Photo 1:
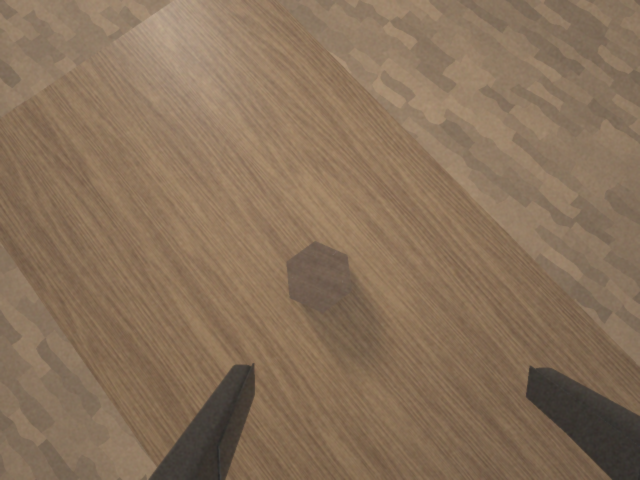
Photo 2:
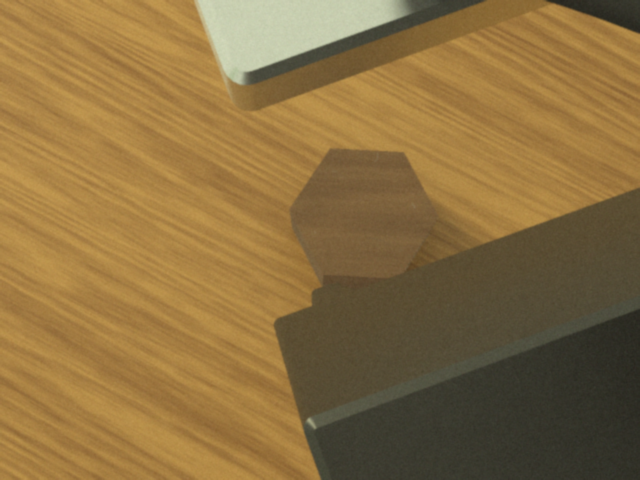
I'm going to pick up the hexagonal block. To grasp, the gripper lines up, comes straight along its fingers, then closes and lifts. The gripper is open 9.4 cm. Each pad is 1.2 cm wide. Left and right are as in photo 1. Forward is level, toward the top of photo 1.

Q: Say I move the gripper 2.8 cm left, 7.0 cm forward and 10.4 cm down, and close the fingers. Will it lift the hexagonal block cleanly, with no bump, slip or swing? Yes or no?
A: No

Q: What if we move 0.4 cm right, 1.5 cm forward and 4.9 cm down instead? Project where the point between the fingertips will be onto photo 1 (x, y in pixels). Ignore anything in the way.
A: (371, 313)

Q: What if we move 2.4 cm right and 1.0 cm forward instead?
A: (459, 349)

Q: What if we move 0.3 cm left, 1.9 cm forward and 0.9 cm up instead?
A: (388, 327)

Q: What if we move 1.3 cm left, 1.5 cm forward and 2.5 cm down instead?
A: (344, 321)
